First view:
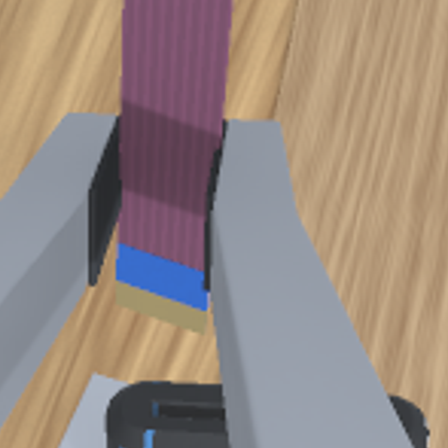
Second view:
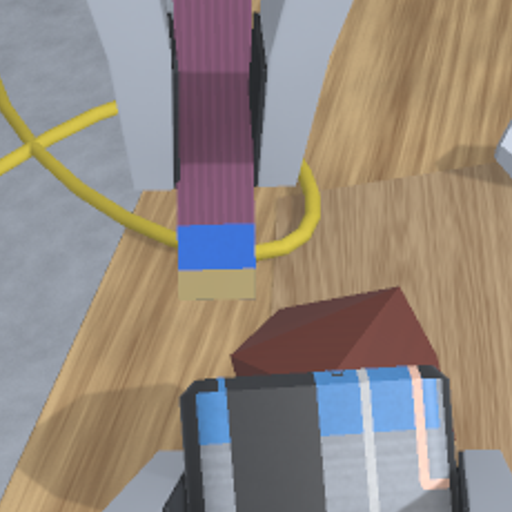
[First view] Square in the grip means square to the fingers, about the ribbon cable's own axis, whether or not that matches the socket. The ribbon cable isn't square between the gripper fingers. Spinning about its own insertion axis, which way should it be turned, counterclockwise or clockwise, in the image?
counterclockwise
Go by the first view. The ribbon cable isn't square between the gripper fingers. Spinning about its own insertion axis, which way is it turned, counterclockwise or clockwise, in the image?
clockwise
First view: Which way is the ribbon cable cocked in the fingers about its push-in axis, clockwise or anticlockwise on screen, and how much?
clockwise, 18°
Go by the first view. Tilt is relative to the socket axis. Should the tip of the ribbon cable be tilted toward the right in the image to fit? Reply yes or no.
yes
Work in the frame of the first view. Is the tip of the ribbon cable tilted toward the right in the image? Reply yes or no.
no
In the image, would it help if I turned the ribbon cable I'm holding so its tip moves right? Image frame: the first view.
Yes
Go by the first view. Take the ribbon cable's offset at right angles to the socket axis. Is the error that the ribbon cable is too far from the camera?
Yes
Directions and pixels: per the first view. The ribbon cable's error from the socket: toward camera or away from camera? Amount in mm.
Away from camera, 3.8 mm.
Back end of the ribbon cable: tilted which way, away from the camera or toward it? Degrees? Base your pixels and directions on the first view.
Toward the camera, 3°
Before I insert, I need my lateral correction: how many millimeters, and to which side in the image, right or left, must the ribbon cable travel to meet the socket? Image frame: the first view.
4.8 mm, right
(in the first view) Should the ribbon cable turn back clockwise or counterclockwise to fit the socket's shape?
counterclockwise
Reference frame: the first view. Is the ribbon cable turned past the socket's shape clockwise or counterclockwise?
clockwise
